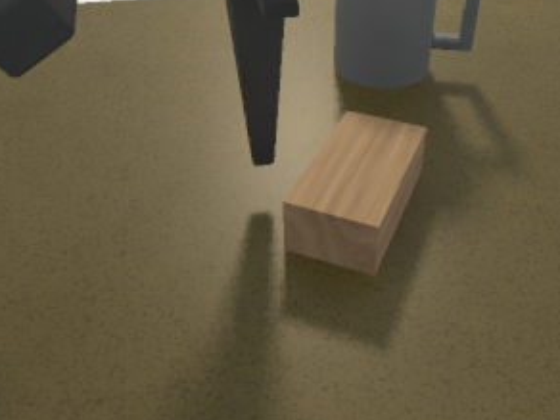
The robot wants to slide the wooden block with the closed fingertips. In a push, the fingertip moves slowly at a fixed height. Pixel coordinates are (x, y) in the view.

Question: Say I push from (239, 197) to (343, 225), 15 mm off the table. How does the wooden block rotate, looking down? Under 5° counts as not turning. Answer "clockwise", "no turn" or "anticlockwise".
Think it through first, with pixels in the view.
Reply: In the view, it goes mostly right.
The center of mass is at (359, 184).
The push's line passes below the center of mass.
Pushing right, below the center of mass, turns it counterclockwise.
Answer: anticlockwise
